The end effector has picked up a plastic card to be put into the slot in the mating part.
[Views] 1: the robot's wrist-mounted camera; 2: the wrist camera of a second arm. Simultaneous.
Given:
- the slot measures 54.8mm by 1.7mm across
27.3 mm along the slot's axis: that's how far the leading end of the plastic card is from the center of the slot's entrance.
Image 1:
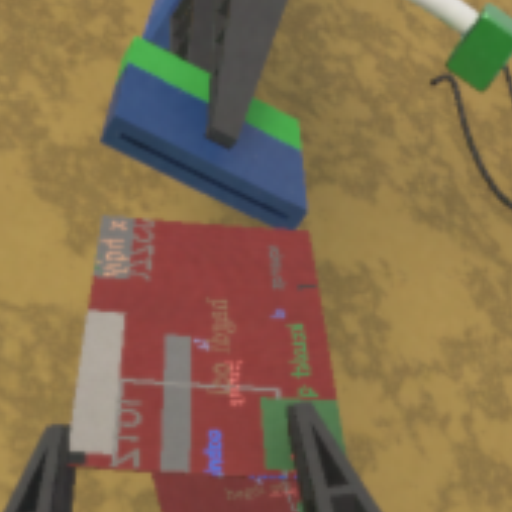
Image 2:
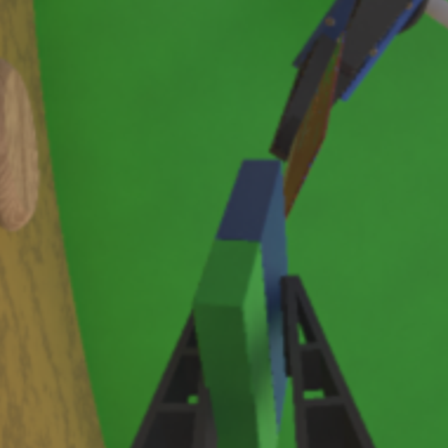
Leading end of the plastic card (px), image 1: (206, 224)
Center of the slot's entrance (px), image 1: (205, 177)
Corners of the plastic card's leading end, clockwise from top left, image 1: (107, 215), (304, 230), (303, 233), (107, 218)
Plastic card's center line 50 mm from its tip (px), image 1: (207, 352)
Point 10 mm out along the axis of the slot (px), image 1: (204, 196)
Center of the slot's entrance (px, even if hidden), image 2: (268, 261)
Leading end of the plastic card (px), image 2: (289, 208)
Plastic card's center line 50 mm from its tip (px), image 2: (308, 130)
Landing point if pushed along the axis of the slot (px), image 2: (278, 262)
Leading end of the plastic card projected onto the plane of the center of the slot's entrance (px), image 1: (209, 170)
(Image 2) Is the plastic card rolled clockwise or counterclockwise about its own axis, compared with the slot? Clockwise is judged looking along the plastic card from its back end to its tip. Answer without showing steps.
Counterclockwise
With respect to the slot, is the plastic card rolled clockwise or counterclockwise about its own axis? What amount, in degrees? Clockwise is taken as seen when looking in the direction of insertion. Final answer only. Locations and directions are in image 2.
Counterclockwise, 24 degrees
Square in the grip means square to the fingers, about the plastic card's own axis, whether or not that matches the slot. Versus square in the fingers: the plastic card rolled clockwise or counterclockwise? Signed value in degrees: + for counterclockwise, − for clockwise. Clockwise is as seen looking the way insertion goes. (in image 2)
-10
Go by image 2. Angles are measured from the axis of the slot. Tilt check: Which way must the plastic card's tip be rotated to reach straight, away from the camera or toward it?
The tip must be rotated 2° toward the camera.
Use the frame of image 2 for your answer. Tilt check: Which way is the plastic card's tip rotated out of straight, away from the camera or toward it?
The tip is rotated 2° away from the camera.
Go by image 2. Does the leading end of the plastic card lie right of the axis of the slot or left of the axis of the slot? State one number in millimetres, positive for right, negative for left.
2.5
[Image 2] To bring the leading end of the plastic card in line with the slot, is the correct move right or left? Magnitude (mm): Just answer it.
Left, 2.5 mm
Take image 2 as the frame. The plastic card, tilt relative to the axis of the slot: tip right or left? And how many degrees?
Left, 1 degree
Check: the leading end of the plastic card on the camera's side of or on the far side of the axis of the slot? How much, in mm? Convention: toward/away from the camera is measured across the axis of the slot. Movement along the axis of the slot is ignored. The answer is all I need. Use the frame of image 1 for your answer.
Camera's side, 2.3 mm
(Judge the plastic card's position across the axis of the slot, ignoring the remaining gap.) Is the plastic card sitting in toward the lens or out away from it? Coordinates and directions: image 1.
in
